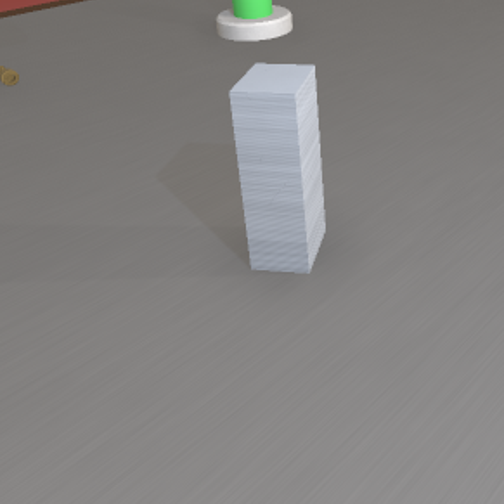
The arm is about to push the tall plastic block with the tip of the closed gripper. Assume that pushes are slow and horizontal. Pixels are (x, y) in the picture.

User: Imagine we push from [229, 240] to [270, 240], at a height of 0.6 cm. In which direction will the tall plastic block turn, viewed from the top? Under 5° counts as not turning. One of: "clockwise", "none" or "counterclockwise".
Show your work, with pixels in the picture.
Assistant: In the picture, it goes mostly right.
The center of mass is at [282, 168]. Projected to the push's height, it's at [289, 240].
The push's line passes through the center of mass.
Pushing right, through the center of mass, slides it with almost no turn.
Answer: none
